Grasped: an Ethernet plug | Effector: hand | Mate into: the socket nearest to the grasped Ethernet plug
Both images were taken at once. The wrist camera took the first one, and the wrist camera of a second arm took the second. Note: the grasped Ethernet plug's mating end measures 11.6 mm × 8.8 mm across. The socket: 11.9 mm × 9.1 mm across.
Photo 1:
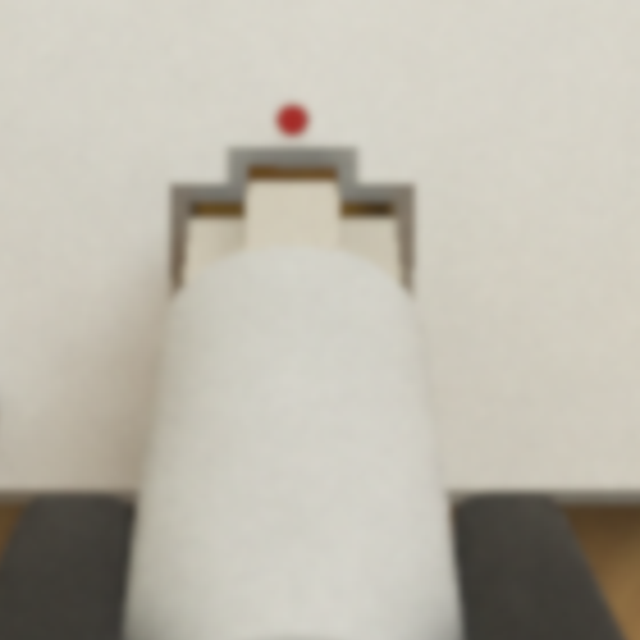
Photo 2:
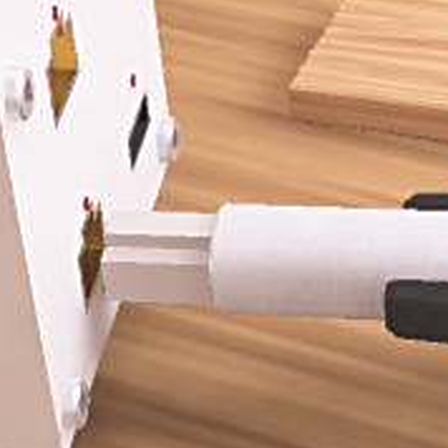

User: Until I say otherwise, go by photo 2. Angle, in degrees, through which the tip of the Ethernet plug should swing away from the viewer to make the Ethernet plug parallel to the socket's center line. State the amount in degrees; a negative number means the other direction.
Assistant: 0

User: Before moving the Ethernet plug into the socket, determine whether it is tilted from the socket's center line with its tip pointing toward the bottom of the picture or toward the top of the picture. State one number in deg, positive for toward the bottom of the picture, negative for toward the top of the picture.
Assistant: 0
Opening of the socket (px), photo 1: (292, 258)
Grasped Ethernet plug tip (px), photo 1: (292, 272)
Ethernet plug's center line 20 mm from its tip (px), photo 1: (292, 403)
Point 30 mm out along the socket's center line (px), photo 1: (292, 461)
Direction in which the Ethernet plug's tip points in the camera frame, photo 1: [0.00, -0.28, 0.96]
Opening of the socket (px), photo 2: (93, 255)
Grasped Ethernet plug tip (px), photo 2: (111, 255)
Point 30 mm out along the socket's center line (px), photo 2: (310, 263)
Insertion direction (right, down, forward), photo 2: [-0.99, -0.05, 0.13]
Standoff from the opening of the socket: 0.0026 m
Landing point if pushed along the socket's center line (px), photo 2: (92, 254)
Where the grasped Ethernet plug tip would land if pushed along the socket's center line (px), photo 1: (292, 256)
